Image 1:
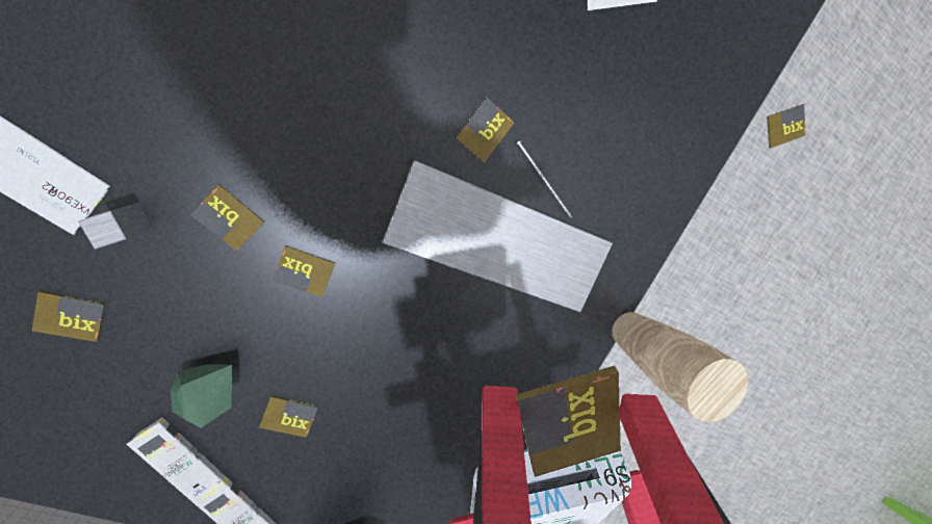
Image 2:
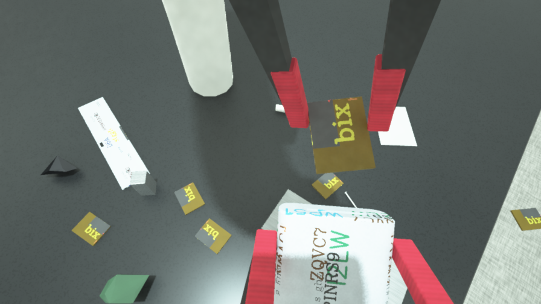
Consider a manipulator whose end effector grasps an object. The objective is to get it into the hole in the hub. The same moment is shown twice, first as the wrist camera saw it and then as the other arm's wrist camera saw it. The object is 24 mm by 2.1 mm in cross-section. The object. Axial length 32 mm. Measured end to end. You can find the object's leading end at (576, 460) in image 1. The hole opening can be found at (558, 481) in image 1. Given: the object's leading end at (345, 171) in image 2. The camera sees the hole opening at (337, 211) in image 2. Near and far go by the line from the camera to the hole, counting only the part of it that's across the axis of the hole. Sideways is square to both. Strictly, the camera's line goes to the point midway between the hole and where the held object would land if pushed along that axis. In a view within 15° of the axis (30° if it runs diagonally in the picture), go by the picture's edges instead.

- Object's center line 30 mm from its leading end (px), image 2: (334, 104)
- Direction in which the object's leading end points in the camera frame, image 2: [0.09, 0.96, -0.25]
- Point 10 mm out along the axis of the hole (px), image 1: (564, 470)
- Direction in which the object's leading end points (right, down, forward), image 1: [0.21, 0.80, 0.56]
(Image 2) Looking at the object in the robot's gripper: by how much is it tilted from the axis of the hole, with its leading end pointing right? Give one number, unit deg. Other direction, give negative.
13
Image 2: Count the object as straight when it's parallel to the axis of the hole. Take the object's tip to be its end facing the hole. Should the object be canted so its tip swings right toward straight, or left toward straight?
Left
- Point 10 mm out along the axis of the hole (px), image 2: (339, 188)
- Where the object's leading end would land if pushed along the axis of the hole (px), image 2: (342, 212)
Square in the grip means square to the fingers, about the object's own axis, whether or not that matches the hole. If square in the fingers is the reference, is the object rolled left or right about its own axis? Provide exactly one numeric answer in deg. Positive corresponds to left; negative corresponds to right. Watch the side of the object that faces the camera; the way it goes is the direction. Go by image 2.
-14
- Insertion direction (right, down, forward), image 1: [-0.02, 0.66, 0.75]
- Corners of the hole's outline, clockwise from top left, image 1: (515, 484), (595, 466), (600, 478), (518, 496)
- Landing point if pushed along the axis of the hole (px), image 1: (564, 480)
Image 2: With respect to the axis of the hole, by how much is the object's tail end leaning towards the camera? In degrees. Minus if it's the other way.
-14
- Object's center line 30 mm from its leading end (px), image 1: (567, 388)
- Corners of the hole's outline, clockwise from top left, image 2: (306, 208), (366, 213), (369, 215), (307, 210)
